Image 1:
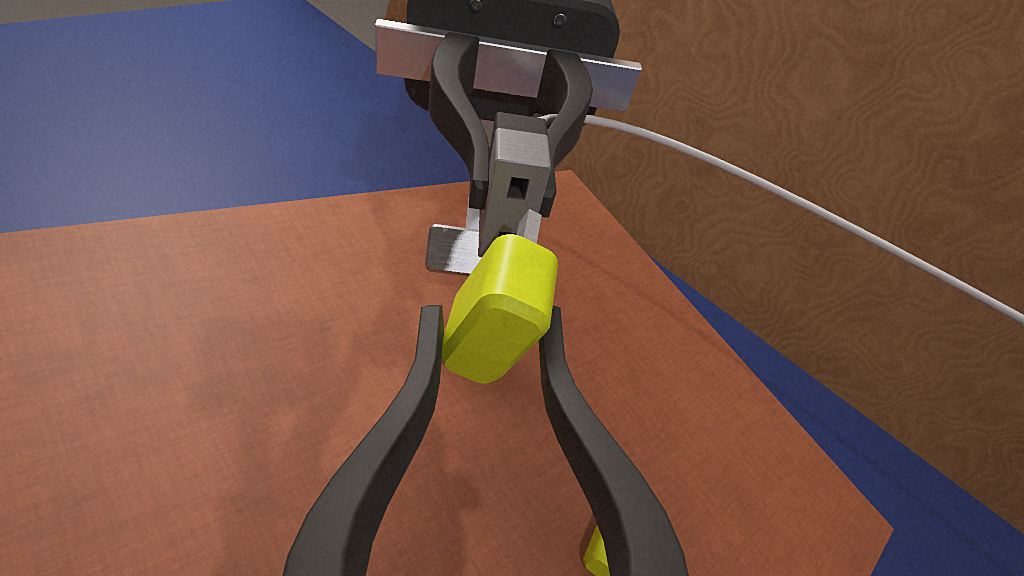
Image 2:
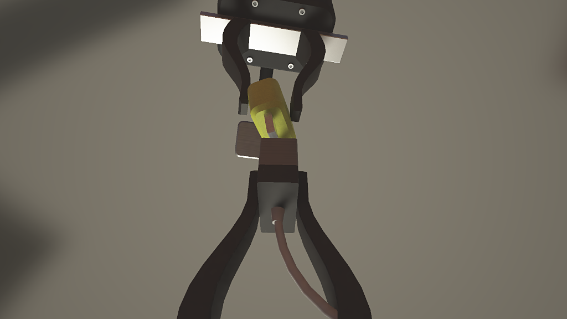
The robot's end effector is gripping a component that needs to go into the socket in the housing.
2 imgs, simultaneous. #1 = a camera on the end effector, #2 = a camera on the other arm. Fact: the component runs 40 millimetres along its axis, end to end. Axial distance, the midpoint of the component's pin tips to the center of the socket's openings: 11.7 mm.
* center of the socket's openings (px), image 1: [511, 216]
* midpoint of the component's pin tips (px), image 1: [512, 241]
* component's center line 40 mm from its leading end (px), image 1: [489, 348]
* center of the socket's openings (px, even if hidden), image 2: [278, 166]
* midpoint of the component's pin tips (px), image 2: [279, 150]
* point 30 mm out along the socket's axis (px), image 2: [279, 125]
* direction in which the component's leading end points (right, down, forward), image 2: [0.16, 0.74, -0.65]
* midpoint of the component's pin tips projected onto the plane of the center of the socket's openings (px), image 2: [279, 167]
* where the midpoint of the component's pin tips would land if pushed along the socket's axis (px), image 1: [512, 215]
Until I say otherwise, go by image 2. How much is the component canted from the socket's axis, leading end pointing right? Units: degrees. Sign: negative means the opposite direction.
+9
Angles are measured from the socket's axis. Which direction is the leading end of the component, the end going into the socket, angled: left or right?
right
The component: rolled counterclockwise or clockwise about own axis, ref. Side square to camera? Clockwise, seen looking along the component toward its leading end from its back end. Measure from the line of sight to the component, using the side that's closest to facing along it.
clockwise
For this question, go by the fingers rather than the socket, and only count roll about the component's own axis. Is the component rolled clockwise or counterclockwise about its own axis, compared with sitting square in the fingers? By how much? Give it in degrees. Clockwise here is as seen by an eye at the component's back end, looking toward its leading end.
clockwise, 26 degrees
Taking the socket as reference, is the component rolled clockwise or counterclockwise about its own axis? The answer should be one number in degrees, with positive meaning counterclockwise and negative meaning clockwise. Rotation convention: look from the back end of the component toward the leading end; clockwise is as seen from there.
-17
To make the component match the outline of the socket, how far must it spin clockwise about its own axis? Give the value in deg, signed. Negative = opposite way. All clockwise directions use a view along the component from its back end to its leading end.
-17
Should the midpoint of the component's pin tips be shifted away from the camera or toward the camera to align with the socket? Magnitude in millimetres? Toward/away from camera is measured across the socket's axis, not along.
0 mm
